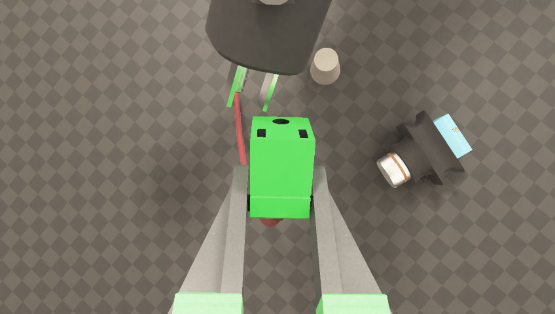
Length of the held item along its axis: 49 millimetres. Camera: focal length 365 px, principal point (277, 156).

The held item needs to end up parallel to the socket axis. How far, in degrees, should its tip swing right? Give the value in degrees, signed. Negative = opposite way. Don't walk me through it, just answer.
16
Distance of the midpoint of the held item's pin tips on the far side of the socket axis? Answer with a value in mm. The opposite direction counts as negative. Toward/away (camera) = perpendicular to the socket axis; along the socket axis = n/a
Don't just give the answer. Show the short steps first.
Tip at (240, 98), socket at (281, 127)
Gap along the axis ≈ 4.6 mm
Pushed straight in, it lands at (240, 110)
Its miss has a component of 15.8 px farther from the camera
Scale that way ≈ 0.94 px/mm
Offset = 15.8 / 0.94 = 16.8 mm
Final answer: 16.8
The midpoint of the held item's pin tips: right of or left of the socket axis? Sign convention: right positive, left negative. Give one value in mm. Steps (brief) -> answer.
Tip at (240, 98), socket at (281, 127)
Gap along the axis ≈ 4.6 mm
Pushed straight in, it lands at (240, 110)
Its miss has a component of 41.4 px left
Scale that way ≈ 2.98 px/mm
Offset = 41.4 / 2.98 = 13.9 mm
Final answer: -13.9
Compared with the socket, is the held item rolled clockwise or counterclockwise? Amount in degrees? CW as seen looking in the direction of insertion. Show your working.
Across its tip, its midline runs from (220, 95) to (258, 100)
Matched to the socket, that would run from (220, 92) to (259, 103)
So it's rolled about 20° counterclockwise
Final answer: 20° counterclockwise
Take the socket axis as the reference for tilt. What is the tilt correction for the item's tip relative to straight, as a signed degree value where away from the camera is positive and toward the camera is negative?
-10°
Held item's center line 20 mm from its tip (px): (256, 43)
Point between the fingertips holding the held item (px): (271, 2)
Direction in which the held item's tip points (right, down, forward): [-0.31, 0.79, 0.52]
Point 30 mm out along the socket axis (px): (286, 27)
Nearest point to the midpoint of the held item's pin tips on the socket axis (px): (282, 113)
